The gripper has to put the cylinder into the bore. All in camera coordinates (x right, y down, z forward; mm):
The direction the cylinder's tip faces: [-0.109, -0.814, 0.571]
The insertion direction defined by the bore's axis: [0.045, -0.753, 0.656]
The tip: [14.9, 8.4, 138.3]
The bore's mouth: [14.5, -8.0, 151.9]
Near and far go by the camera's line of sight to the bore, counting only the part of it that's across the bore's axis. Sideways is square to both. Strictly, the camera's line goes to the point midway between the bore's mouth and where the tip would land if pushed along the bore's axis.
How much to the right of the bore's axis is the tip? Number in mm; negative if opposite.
1

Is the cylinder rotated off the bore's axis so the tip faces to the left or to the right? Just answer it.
left

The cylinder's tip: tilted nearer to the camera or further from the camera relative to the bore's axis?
nearer

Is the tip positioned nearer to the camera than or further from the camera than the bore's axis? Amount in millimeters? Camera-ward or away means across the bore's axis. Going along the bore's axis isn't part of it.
further, 1 mm
